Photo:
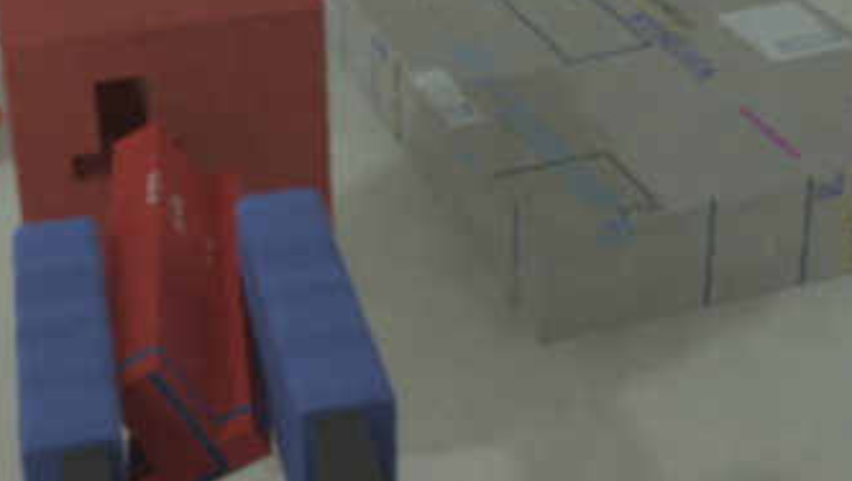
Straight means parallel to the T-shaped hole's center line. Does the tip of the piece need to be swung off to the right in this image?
No.
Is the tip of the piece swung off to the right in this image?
Yes.
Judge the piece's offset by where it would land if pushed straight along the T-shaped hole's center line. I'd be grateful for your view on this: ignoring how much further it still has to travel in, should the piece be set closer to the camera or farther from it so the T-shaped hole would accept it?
closer
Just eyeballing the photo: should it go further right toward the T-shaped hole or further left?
It should go further left.
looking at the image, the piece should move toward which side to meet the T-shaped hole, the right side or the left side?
the left side
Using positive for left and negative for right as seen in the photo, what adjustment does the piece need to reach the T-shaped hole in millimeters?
+4 mm
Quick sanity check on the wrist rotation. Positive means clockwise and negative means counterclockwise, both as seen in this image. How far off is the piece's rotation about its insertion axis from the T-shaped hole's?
-29°
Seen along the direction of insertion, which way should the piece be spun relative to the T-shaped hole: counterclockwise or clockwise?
It should be spun clockwise.
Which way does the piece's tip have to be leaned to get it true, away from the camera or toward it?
Toward
